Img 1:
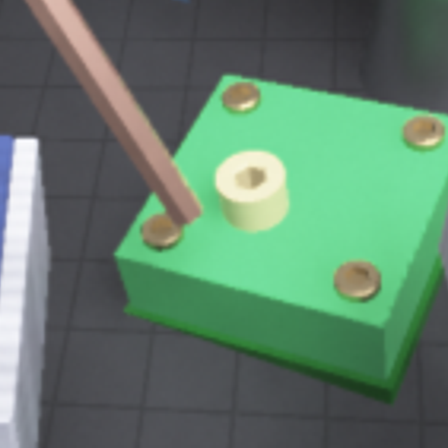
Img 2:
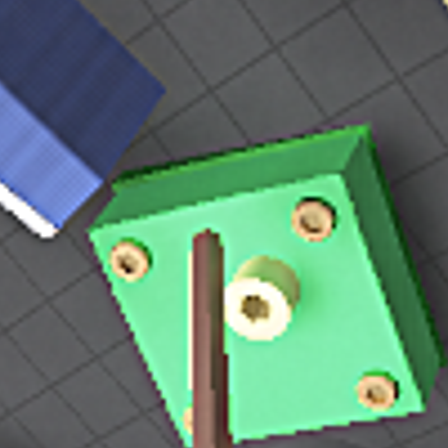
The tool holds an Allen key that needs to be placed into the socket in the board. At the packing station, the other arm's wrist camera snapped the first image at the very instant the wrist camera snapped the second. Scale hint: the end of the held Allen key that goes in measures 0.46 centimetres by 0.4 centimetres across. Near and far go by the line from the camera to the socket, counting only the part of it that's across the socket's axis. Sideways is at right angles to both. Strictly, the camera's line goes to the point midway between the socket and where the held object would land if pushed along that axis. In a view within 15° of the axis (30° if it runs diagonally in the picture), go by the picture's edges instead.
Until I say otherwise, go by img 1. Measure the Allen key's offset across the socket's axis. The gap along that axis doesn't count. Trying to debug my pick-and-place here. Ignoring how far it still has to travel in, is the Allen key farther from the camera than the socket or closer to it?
Closer

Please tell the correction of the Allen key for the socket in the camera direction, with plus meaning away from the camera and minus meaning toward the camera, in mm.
+12.1 mm

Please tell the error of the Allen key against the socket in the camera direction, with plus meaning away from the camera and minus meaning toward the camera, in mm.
-12.1 mm

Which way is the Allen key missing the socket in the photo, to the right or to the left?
It's missing it to the left.

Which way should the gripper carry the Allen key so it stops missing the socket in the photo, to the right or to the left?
It should carry it to the right.

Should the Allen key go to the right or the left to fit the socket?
It should go to the right.

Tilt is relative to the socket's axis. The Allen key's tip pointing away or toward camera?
toward

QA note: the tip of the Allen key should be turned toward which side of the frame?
Left

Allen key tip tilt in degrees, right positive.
16
